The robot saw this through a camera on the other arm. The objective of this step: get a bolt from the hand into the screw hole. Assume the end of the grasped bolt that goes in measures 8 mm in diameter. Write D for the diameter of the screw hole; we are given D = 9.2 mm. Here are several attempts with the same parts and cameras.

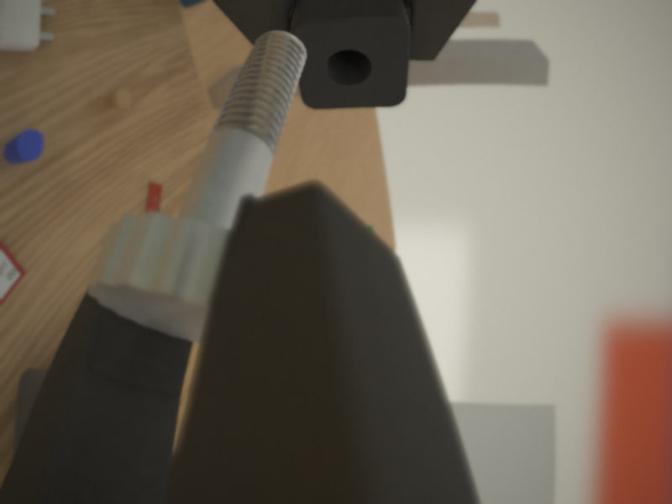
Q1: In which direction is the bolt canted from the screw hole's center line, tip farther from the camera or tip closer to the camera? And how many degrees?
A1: Closer, 1°
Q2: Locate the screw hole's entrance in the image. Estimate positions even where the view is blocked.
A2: x=348, y=67

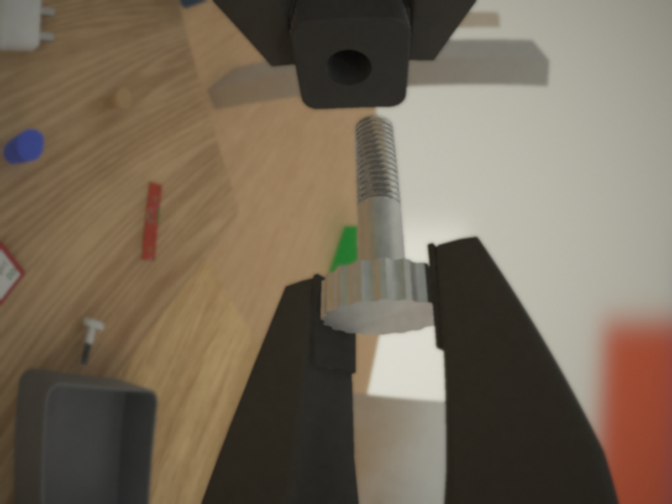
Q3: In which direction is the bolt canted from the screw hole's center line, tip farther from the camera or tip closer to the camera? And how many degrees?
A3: 0°
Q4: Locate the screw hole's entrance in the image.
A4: x=348, y=67

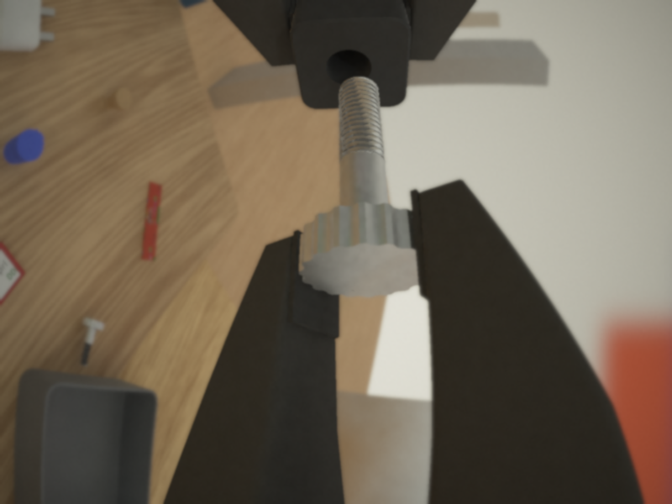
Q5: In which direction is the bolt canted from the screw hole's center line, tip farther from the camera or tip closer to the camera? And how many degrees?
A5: 0°
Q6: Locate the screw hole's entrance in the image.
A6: x=348, y=67

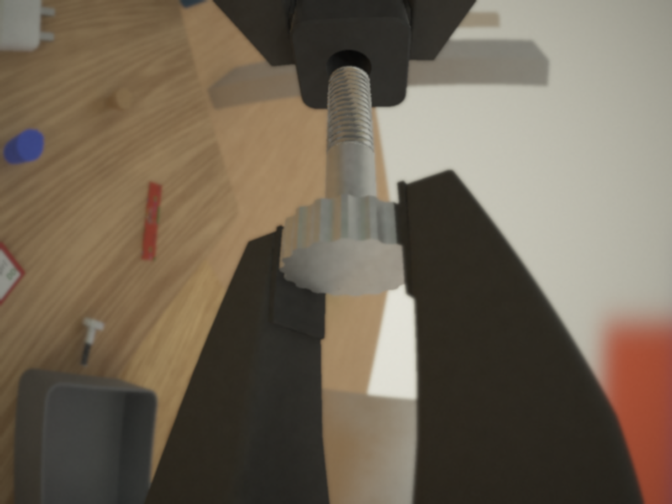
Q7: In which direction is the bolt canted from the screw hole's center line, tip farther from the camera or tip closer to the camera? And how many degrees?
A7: 0°
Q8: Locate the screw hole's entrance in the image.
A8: x=348, y=67

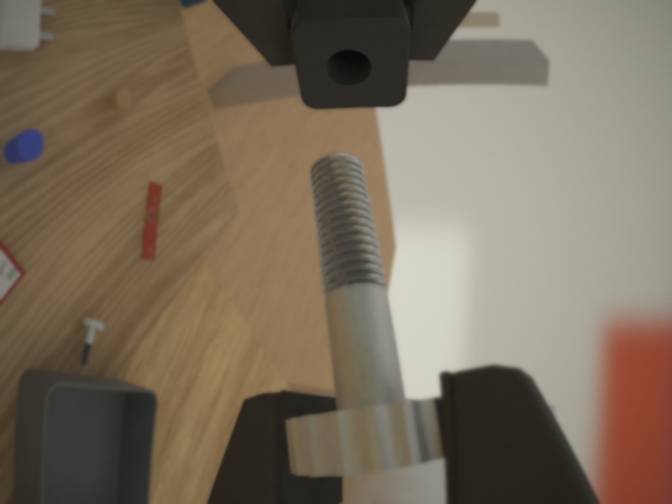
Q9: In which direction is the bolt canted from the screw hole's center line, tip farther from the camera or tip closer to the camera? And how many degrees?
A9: Farther, 1°
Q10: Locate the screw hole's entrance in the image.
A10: x=348, y=67

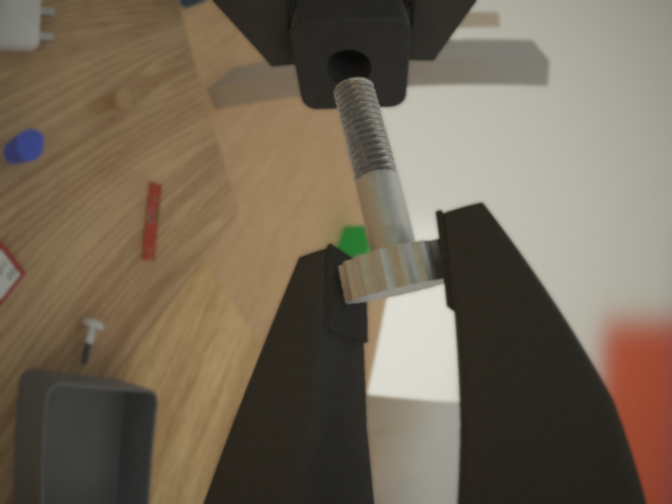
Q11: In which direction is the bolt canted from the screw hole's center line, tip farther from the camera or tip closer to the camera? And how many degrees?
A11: Closer, 15°
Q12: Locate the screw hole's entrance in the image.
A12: x=348, y=67

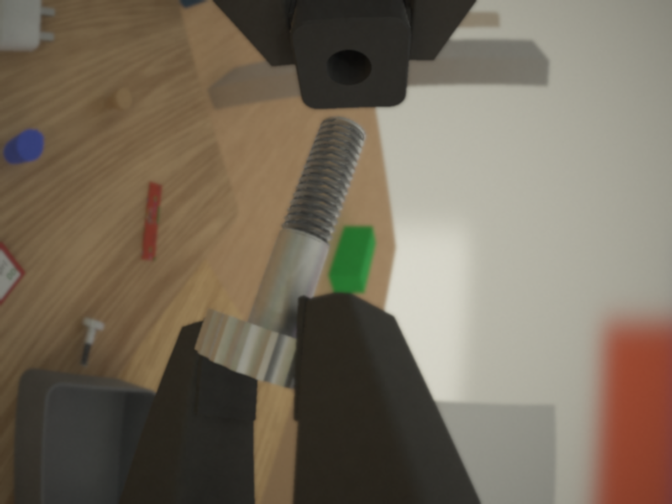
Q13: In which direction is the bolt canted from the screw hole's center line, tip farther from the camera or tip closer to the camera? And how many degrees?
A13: Closer, 11°
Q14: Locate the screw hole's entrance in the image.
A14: x=348, y=67

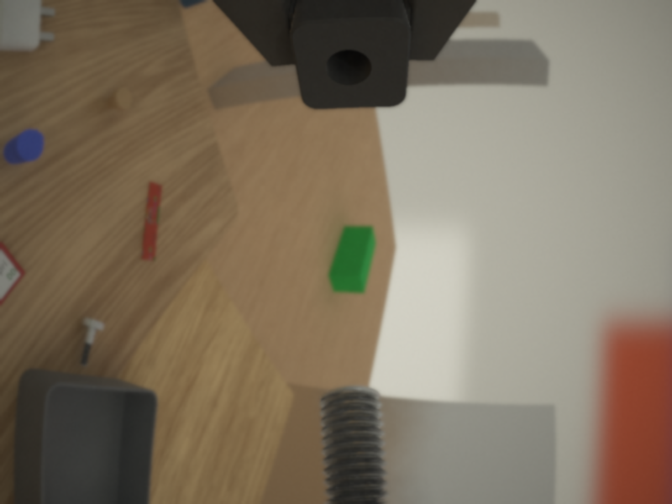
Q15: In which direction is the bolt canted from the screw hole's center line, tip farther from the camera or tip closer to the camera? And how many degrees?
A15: Farther, 15°
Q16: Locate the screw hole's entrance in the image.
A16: x=348, y=67
